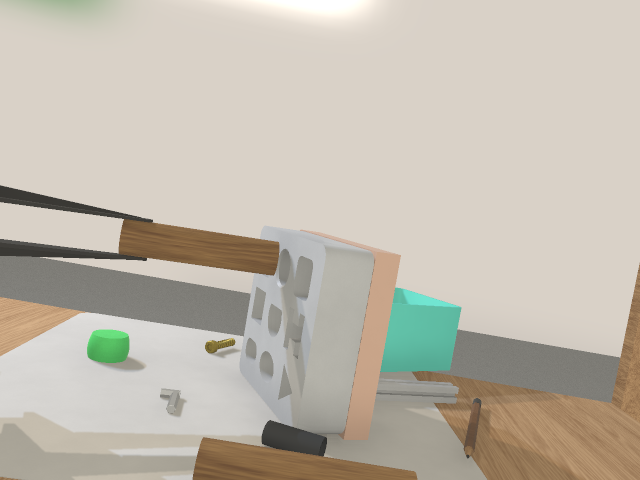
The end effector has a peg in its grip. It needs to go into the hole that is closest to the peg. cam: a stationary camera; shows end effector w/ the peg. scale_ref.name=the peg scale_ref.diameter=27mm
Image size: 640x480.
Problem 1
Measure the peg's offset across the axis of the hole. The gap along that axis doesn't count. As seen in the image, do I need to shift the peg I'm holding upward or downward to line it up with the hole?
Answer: downward
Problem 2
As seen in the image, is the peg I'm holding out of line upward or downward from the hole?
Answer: upward
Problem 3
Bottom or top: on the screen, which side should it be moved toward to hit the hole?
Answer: bottom
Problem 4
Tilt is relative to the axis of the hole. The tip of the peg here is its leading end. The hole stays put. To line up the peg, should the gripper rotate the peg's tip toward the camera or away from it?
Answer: Rotate the tip 11° away from the camera.
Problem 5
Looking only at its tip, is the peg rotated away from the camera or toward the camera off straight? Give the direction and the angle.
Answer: Toward the camera, 11°
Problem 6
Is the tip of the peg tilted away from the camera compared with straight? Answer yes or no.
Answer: no
